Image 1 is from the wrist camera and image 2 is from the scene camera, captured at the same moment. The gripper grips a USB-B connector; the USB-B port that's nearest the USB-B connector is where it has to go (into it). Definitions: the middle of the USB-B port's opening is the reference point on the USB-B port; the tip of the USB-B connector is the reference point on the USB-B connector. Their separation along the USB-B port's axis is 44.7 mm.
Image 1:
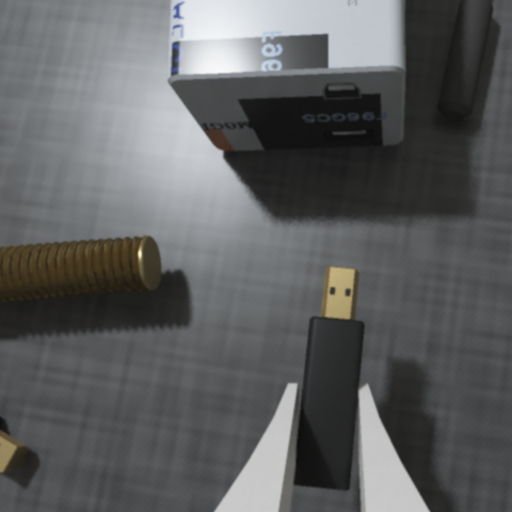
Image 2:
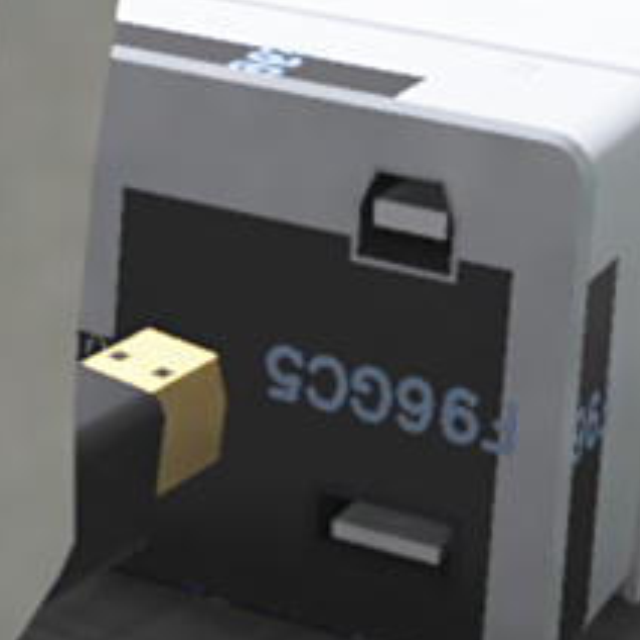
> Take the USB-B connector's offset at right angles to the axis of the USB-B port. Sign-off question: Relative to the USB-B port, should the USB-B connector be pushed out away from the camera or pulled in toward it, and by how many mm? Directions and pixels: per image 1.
In toward the camera, 0.6 mm
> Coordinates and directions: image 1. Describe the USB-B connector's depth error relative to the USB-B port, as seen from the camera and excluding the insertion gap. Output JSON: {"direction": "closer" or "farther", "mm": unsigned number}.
{"direction": "farther", "mm": 0.6}
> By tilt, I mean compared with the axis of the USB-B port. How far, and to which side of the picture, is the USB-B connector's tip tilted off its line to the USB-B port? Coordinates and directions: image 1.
6° to the right
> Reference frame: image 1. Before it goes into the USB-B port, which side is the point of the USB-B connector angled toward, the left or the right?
It's angled toward the right.
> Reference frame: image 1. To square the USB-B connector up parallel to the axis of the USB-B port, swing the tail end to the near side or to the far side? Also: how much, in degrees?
near side, 1 degree
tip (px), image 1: [342, 269]
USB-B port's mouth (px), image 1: [341, 90]
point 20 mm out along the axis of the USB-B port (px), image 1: [341, 168]
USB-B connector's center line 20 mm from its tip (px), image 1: [334, 355]
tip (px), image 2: [177, 390]
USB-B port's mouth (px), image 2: [406, 221]
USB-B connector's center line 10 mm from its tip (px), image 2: [99, 433]
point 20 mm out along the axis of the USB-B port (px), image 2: [314, 286]
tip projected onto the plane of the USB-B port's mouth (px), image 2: [406, 228]
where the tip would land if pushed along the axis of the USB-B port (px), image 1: [341, 92]
